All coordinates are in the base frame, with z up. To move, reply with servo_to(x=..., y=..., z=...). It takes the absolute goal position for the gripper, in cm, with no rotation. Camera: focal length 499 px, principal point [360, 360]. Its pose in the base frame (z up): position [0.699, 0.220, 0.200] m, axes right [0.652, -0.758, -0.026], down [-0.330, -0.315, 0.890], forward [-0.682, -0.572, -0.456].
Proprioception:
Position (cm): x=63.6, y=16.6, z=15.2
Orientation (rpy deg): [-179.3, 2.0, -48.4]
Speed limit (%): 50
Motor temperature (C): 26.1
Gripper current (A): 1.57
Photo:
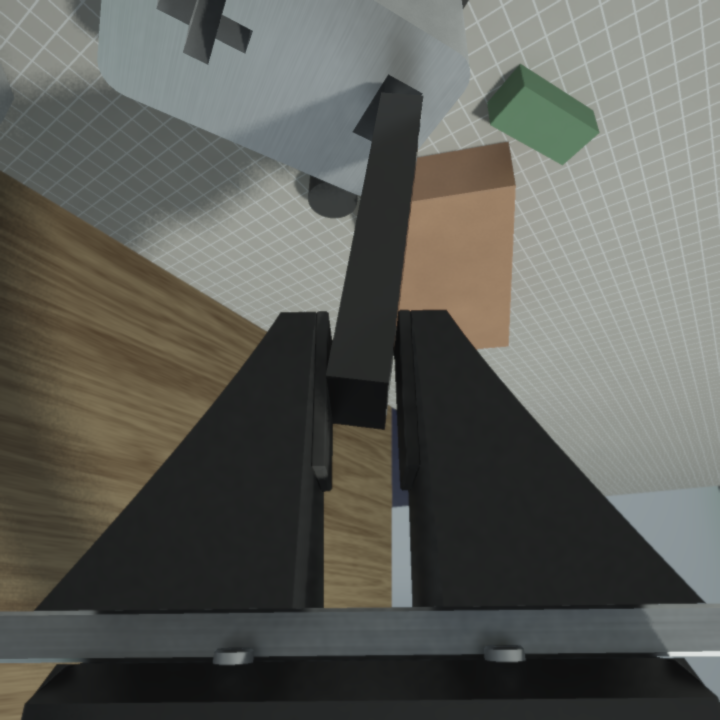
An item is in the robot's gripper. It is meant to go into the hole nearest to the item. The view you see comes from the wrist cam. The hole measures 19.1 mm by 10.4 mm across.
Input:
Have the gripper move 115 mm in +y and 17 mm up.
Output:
servo_to(x=63.6, y=28.1, z=16.9)
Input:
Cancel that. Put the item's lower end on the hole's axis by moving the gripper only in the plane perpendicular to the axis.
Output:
servo_to(x=63.2, y=16.7, z=15.2)
